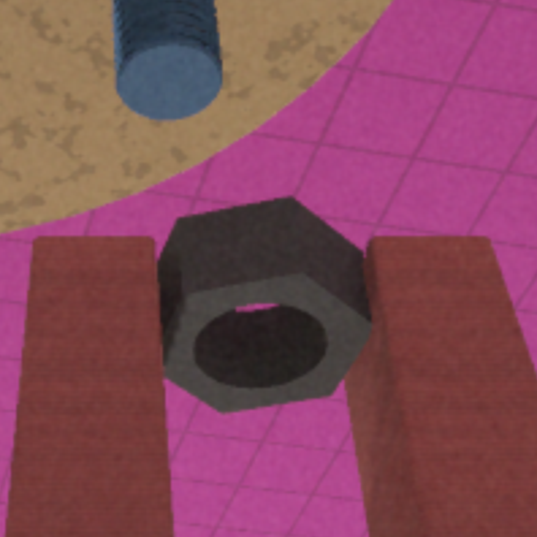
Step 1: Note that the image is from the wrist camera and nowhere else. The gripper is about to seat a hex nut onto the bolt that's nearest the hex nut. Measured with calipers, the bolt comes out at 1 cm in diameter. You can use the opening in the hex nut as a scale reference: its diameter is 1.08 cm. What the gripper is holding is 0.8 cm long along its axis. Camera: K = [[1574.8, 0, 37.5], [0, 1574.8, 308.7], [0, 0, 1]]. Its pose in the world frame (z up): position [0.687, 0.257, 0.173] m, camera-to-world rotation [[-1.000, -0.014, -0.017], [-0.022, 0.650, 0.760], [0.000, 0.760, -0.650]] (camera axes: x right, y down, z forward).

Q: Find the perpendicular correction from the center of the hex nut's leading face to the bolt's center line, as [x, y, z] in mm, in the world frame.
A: [5.9, -2.3, 0.0]
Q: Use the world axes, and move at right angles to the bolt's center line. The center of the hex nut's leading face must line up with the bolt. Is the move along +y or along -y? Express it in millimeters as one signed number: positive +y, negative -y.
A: -2.3
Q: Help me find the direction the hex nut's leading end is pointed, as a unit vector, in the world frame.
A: [0.00, 0.00, -1.00]
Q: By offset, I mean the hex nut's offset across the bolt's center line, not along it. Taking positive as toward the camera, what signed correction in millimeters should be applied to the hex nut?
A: +3.2 mm
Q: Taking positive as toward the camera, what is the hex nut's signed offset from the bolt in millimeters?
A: -3.2 mm
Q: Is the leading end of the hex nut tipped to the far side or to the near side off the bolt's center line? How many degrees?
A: 0 deg
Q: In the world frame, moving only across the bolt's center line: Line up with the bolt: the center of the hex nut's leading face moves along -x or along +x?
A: +x
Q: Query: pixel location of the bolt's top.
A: [169, 83]
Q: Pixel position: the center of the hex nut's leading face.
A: [250, 268]
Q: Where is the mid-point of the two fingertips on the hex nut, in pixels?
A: [251, 303]
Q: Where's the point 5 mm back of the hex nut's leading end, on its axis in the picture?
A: [256, 314]
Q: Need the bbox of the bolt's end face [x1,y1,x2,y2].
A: [117, 43, 222, 122]
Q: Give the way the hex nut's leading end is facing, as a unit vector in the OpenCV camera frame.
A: [0.00, -0.76, 0.65]
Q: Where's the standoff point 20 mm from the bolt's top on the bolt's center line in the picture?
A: [182, 245]
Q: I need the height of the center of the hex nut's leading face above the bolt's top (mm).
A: 20.4 mm
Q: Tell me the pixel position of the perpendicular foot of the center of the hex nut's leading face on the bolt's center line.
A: [183, 249]
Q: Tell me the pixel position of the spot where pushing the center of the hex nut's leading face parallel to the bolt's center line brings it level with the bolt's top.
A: [231, 103]
